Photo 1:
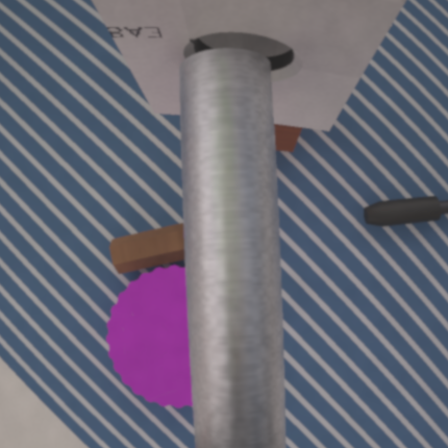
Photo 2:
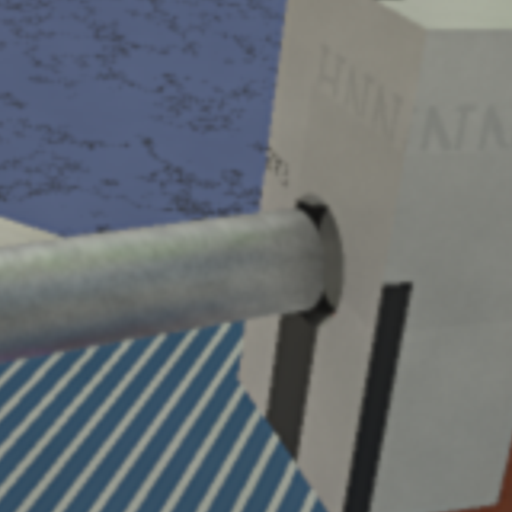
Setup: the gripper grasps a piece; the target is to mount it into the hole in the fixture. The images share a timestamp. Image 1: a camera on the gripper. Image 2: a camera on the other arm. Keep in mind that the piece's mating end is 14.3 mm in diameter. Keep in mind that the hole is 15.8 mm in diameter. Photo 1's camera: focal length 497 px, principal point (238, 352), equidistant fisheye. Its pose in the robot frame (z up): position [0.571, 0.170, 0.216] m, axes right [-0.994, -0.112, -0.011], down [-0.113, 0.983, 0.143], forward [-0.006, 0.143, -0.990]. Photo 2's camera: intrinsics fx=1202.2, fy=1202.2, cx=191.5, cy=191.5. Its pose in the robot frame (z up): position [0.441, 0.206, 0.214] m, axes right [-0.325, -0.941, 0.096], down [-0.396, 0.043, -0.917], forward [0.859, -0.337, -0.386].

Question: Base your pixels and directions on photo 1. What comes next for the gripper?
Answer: Tilt the piece's tail end 9° left, pivoting on its tip. Move the piece 2.6 mm right and 1.3 mm towards the camera. Then push it straight in.
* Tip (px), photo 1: (225, 67)
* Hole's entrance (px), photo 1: (242, 59)
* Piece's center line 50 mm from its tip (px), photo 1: (238, 385)
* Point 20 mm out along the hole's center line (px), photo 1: (228, 179)
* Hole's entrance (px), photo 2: (313, 260)
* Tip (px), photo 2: (296, 259)
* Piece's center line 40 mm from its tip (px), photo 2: (27, 300)
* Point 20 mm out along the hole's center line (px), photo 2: (176, 269)
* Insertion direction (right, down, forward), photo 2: [0.94, -0.04, 0.34]
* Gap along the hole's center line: 1.2 mm
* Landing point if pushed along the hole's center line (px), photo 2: (304, 258)
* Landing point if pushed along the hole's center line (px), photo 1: (225, 60)
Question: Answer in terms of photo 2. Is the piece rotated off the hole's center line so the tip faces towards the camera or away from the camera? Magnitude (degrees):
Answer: Away, 8°
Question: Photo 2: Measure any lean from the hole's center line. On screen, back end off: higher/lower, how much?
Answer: Lower, 4°
